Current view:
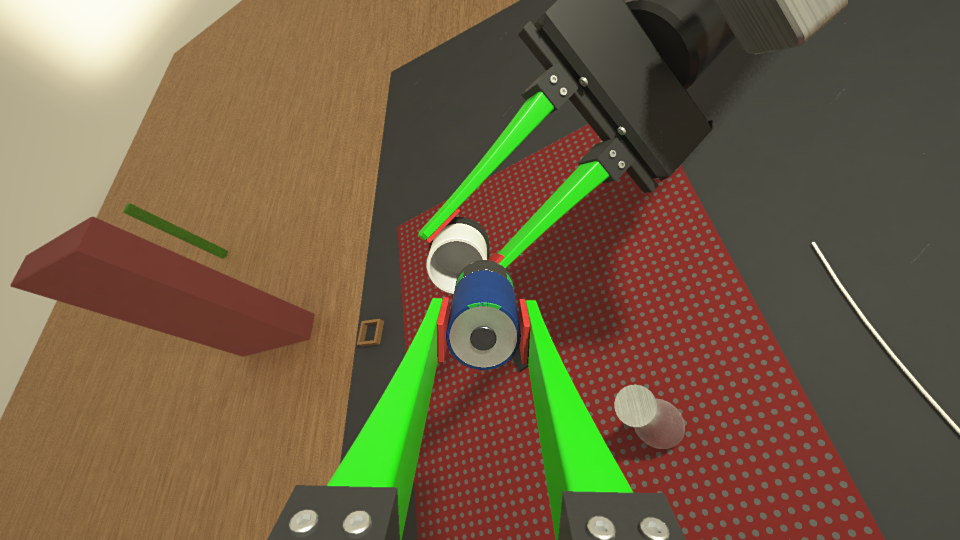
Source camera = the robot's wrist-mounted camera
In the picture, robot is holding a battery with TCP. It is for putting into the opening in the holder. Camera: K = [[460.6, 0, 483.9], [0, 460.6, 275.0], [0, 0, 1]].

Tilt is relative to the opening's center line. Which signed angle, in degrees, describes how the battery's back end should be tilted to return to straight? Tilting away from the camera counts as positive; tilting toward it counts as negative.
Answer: +3.5°

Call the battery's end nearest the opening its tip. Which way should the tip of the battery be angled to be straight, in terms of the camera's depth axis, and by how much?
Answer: Toward the camera, 3.5°

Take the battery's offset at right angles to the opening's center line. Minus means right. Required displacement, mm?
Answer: 13.5 mm
